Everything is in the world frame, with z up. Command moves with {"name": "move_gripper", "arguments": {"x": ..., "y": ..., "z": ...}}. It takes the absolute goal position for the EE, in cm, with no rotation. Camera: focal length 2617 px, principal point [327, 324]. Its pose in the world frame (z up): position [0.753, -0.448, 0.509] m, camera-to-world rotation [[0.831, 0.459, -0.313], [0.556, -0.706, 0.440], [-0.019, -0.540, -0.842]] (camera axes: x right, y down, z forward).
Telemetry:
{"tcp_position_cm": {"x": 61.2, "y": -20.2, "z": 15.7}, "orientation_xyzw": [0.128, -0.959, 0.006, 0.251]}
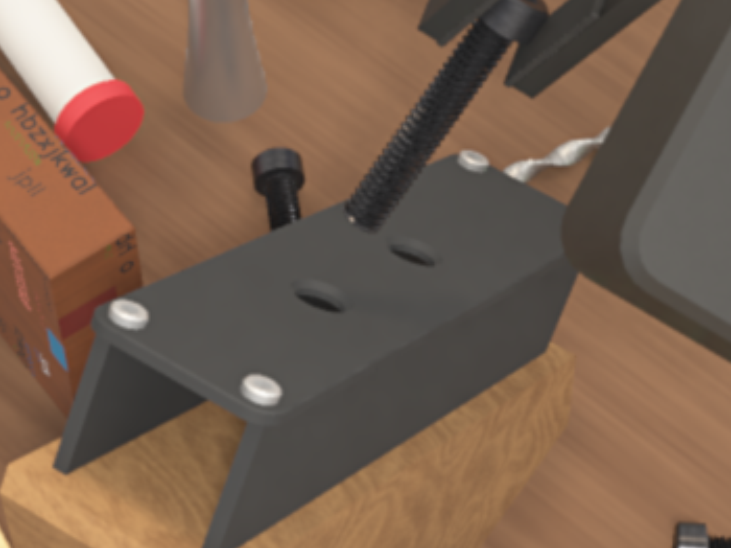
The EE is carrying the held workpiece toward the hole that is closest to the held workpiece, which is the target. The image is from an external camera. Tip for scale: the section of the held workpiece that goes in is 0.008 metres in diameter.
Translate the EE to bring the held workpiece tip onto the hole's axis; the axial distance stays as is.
{"name": "move_gripper", "arguments": {"x": 61.0, "y": -20.2, "z": 15.7}}
